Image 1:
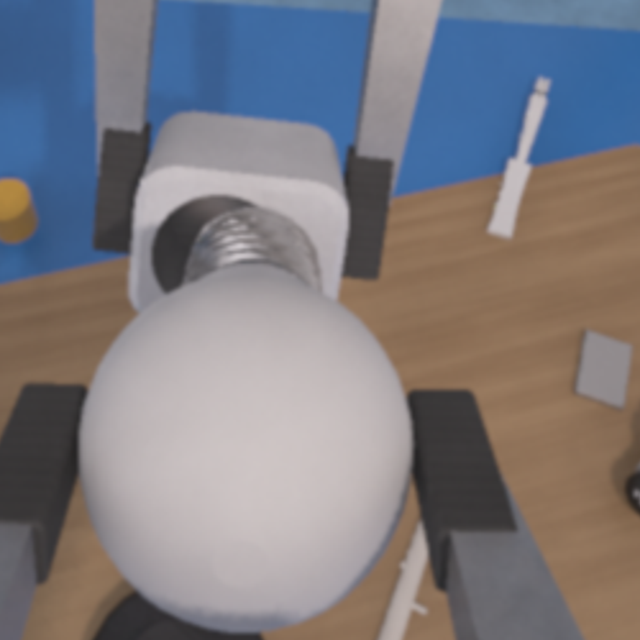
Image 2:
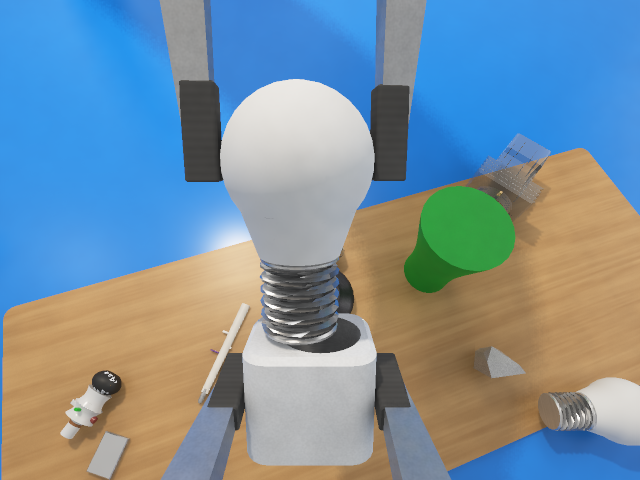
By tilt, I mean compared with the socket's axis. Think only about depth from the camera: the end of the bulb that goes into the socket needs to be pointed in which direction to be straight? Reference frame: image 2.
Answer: Toward the camera

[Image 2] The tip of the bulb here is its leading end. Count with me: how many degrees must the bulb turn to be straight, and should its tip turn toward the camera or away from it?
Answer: 2 degrees, toward the camera.

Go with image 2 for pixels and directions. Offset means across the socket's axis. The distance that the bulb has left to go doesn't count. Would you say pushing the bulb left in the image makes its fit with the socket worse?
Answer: Yes

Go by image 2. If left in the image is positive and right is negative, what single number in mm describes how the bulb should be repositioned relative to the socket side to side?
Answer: -6.8 mm

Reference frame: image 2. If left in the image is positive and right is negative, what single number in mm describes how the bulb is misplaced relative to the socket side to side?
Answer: +6.8 mm
